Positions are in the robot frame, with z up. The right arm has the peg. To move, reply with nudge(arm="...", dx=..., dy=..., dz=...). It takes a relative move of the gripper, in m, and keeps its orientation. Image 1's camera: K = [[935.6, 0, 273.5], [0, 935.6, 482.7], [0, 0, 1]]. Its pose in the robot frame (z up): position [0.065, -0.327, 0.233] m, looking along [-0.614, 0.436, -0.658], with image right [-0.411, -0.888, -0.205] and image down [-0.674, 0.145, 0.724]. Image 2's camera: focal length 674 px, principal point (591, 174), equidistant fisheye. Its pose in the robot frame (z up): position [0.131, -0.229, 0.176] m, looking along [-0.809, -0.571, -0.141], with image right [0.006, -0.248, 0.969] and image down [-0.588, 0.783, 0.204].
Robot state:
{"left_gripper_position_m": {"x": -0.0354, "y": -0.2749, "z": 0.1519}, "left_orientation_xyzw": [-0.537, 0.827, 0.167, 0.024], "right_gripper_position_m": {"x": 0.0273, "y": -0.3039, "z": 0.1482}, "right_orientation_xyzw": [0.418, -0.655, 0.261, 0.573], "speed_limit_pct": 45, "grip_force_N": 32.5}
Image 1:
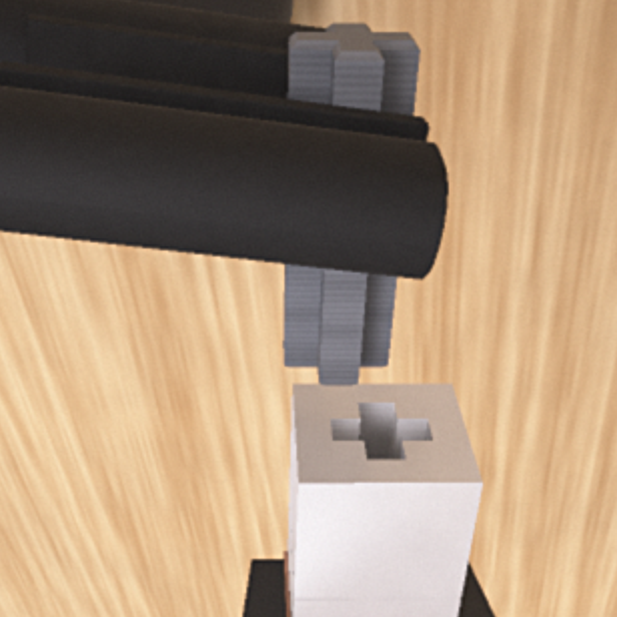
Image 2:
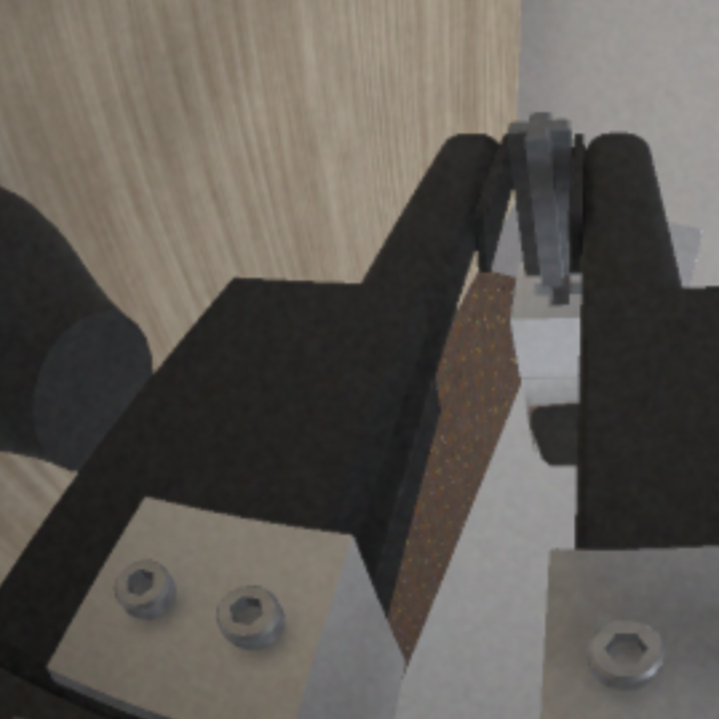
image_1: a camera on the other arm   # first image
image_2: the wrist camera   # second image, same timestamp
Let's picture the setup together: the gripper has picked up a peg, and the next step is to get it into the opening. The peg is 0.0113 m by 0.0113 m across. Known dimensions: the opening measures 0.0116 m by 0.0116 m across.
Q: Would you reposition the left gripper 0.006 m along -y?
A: nudge(arm="left", dx=0.0000, dy=-0.0060, dz=0.0000)
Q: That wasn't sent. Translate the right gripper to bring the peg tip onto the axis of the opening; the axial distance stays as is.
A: nudge(arm="right", dx=-0.0025, dy=-0.0052, dz=-0.0010)
